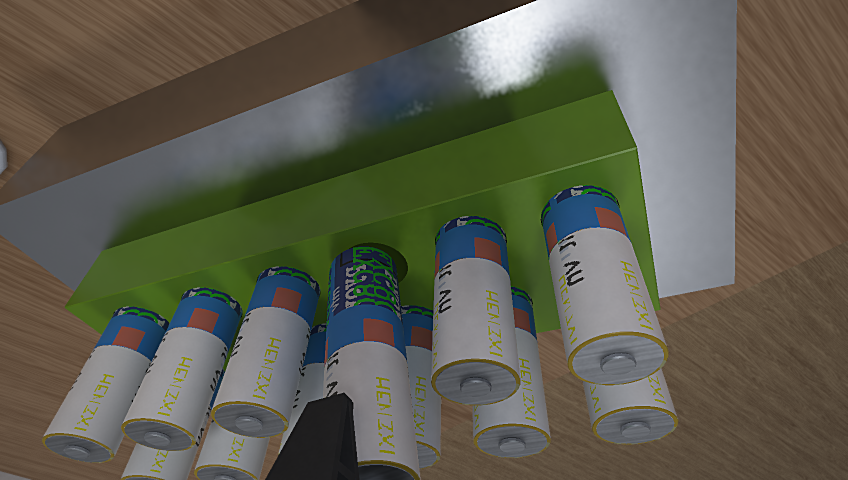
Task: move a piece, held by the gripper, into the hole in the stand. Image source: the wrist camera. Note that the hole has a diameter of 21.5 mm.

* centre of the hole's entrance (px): (374, 266)
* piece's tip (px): (363, 272)
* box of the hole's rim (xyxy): [341, 242, 407, 288]
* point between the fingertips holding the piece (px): (357, 429)
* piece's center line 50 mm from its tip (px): (367, 408)
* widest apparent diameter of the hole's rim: 67 px
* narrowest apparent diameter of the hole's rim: 45 px
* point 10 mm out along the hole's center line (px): (370, 290)
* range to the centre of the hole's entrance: 16.7 cm
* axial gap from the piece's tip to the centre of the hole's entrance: 3.9 mm
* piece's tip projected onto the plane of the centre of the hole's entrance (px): (364, 263)
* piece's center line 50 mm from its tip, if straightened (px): (338, 425)
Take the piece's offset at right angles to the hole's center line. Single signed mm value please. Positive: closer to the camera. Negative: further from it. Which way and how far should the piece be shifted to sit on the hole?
-0.8
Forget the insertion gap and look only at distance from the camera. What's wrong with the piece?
Too close to the camera.
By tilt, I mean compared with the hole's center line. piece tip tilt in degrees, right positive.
-7
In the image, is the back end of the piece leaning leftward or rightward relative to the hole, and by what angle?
Rightward, 7°
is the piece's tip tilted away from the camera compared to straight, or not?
yes
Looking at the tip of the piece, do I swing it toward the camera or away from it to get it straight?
Toward
